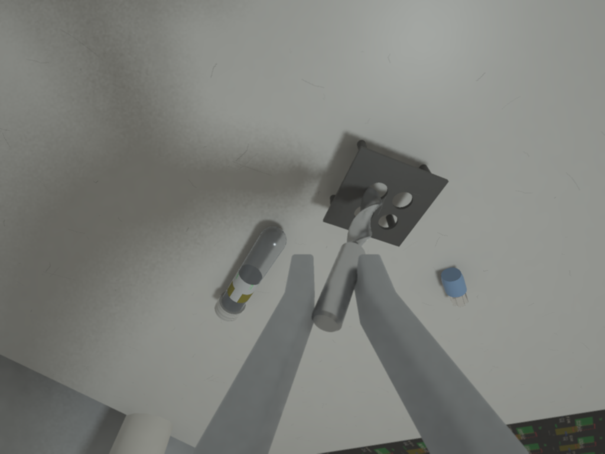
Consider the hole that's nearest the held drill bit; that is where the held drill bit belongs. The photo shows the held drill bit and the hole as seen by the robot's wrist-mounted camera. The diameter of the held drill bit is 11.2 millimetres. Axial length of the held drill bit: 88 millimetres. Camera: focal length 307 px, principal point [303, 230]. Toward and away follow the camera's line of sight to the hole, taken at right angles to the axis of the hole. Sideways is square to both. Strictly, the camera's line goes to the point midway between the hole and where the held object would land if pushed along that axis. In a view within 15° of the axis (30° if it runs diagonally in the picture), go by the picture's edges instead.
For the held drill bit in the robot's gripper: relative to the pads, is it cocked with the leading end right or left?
right

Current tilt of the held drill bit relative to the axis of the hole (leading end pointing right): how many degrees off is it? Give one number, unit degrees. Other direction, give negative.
18

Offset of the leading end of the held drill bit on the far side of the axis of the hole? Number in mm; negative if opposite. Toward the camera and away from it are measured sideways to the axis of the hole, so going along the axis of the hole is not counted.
1

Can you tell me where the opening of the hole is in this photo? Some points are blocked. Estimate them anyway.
[377, 191]

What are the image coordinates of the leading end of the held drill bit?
[374, 195]

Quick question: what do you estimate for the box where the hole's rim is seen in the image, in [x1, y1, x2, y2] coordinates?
[367, 182, 387, 200]

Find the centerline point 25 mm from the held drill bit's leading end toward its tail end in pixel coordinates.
[364, 220]

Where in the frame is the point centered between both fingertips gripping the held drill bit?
[334, 272]

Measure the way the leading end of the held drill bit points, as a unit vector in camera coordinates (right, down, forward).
[0.36, -0.59, 0.73]

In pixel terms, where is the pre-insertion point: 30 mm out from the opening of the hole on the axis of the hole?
[386, 224]

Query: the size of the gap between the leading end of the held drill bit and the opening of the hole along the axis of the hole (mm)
1

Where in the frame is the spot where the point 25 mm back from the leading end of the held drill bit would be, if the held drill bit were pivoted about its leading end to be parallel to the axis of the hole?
[381, 221]

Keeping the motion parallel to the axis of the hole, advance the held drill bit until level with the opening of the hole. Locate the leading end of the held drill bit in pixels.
[374, 193]
